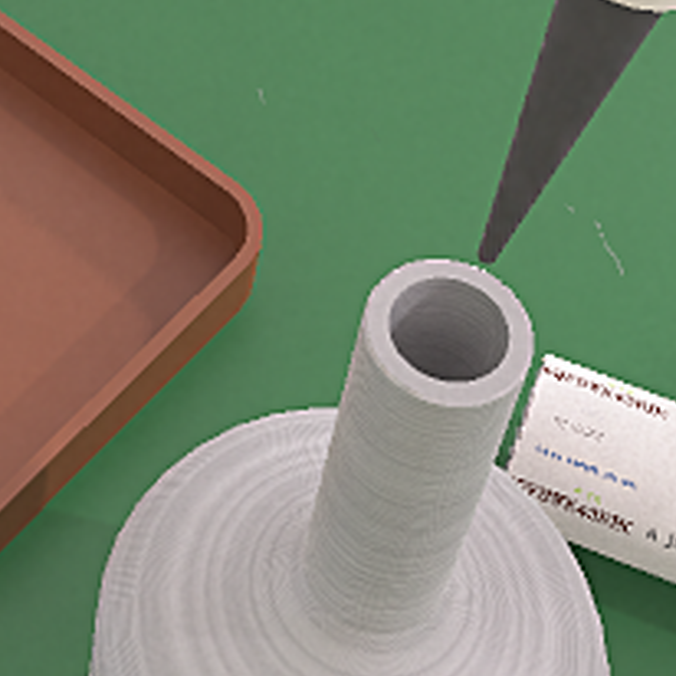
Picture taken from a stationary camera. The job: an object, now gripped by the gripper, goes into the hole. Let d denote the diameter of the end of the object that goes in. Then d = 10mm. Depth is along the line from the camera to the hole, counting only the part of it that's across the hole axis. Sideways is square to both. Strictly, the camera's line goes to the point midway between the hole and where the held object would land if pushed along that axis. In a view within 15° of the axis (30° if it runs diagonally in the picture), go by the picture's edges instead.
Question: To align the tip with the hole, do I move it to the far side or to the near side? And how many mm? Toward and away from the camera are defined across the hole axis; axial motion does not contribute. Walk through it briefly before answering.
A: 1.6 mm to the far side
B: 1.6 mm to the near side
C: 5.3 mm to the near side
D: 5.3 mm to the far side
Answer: Tip at [486, 255], hole at [448, 329]
Gap along the axis ≈ 12.5 mm
Pushed straight in, it lands at [465, 321]
Its miss has a component of 12.8 px to the far side
Scale that way ≈ 7.89 px/mm
Offset = 12.8 / 7.89 = 1.6 mm
So: B

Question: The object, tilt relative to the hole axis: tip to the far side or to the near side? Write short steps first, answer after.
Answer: If it were straight, the object would be seen about 36° from end-on
It's seen about 33° from end-on
Its tail end leans 36 - 33 = 3° to the near side, so its tip points to the far side
So: Far side

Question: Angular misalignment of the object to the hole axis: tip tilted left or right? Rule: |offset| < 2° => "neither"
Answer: Left

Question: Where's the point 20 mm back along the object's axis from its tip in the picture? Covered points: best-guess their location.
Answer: [536, 152]

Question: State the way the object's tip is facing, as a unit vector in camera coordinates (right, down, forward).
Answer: [-0.09, 0.61, 0.79]

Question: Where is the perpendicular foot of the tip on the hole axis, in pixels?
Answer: [469, 263]

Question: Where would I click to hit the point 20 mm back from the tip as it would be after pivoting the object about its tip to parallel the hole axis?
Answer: [524, 138]
